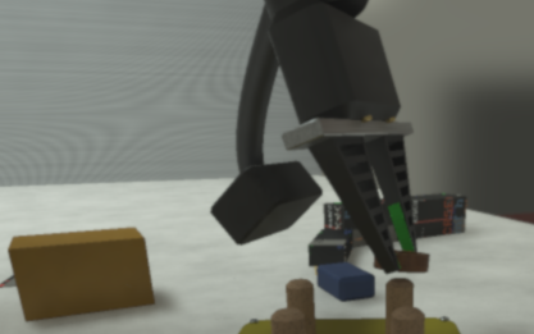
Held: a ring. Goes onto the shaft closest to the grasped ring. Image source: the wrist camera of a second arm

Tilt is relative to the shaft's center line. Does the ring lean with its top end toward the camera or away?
away
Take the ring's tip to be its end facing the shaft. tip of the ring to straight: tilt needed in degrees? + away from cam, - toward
+7.4°
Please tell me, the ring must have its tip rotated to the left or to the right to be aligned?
To the right.
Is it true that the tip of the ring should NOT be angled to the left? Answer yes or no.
yes
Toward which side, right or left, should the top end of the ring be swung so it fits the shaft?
left
